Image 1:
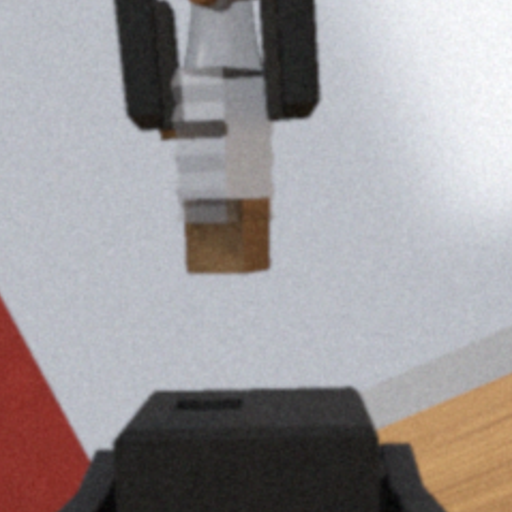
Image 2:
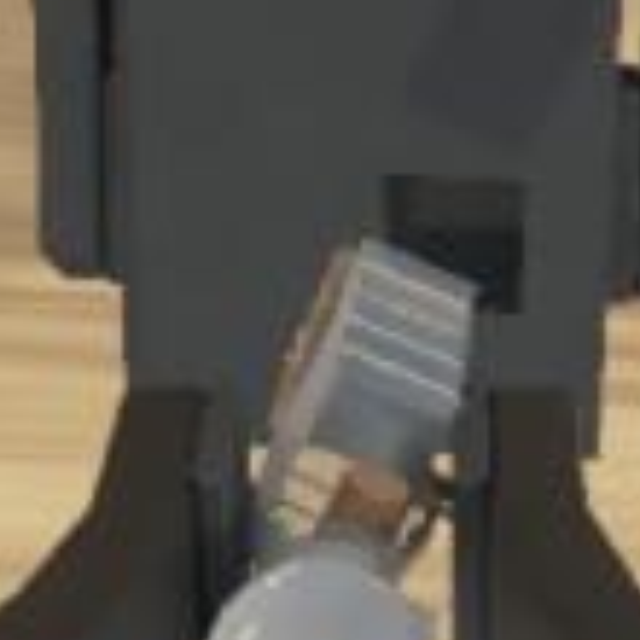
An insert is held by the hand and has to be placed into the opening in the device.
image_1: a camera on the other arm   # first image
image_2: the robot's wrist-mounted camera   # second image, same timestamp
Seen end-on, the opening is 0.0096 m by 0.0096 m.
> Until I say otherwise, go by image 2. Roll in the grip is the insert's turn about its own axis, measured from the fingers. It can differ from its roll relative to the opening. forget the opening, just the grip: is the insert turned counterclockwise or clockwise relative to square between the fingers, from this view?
clockwise
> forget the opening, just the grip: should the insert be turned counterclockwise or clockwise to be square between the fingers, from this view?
counterclockwise
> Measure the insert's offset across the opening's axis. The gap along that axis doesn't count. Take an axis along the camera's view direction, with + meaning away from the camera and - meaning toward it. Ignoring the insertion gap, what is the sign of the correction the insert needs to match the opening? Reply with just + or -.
+
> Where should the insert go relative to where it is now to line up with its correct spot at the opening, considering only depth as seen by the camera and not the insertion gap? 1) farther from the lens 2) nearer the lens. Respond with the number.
1
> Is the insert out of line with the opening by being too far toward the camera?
Yes
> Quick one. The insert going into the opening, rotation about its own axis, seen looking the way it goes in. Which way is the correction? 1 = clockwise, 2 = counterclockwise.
2
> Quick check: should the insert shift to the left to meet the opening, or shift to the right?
It should shift to the right.
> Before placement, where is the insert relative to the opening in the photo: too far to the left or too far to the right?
It's too far to the left.
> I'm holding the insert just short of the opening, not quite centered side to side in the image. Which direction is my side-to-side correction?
Rightward.
